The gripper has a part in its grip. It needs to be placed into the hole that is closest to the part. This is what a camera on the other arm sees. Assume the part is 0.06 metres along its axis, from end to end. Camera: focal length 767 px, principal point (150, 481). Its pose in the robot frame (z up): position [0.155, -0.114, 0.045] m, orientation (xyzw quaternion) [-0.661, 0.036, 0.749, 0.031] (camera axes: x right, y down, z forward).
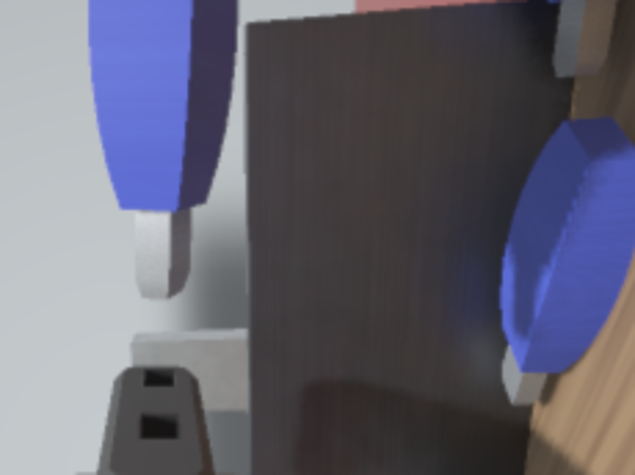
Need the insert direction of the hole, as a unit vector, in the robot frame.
[-0.48, -0.87, 0.06]
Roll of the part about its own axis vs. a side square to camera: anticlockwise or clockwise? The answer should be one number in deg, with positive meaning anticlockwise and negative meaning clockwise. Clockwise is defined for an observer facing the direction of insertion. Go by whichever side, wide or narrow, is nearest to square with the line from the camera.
-17
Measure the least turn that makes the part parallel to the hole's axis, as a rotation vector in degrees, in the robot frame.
[1, 0, 0]
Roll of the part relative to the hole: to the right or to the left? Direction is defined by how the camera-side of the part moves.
Left
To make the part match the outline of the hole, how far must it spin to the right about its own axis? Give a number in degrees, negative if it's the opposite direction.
18
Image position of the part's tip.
(163, 294)
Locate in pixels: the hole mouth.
(159, 425)
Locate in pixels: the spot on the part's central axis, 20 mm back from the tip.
(166, 154)
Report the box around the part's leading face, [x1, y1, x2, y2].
[142, 288, 183, 300]
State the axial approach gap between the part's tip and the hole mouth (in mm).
21.6
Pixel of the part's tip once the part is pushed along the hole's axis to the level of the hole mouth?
(162, 425)
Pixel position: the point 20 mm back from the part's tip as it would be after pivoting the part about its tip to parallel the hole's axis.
(164, 154)
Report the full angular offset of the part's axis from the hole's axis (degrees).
1
